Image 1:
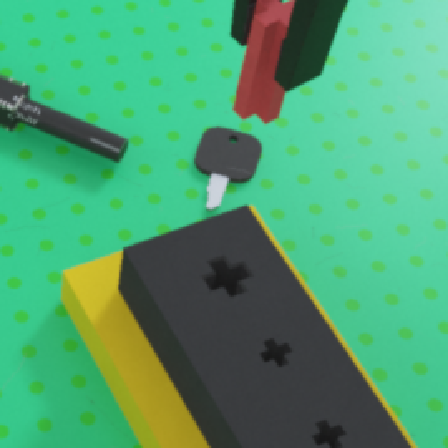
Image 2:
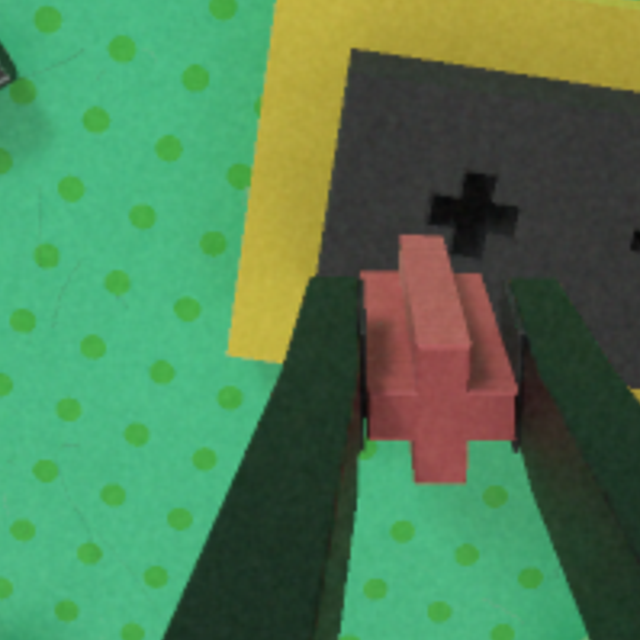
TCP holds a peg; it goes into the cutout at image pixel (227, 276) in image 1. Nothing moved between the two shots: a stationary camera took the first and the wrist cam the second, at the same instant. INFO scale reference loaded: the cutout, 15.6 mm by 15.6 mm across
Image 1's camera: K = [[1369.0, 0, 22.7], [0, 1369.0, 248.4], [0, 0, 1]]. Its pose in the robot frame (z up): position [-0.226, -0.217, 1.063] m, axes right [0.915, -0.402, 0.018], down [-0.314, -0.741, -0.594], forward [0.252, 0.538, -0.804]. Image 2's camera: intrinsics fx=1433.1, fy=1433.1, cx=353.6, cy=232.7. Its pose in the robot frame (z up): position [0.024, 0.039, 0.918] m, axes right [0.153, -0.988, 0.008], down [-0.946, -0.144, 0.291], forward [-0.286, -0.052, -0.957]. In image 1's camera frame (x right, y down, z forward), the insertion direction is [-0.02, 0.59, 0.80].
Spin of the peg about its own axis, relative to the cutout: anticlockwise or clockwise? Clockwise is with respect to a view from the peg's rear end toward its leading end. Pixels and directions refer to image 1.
Anticlockwise

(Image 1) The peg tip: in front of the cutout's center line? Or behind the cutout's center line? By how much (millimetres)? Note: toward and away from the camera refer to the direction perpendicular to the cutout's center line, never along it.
16.6 mm behind

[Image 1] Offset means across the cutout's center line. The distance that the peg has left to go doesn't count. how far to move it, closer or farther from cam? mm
closer, 16.6 mm

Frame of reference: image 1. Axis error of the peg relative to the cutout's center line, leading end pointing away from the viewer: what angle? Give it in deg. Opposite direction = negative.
-0.6

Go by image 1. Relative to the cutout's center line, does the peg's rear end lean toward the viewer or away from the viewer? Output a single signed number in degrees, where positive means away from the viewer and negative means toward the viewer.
0.6
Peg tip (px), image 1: (256, 106)
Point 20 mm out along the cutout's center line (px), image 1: (235, 242)
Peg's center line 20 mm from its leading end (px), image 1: (268, 61)
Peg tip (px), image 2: (419, 291)
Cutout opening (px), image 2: (474, 217)
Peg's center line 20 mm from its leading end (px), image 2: (429, 345)
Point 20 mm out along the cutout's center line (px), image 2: (485, 251)
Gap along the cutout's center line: 69.3 mm
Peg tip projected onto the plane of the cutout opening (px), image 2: (399, 162)
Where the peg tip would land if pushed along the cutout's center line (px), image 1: (226, 238)

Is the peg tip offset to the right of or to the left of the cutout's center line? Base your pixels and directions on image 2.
Left

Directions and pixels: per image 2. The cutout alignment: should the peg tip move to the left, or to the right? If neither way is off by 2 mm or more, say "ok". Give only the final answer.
Right

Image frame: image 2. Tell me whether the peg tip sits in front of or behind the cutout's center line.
In front

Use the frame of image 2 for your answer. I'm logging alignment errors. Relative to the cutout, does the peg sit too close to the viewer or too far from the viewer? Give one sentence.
It sits too close to the viewer.
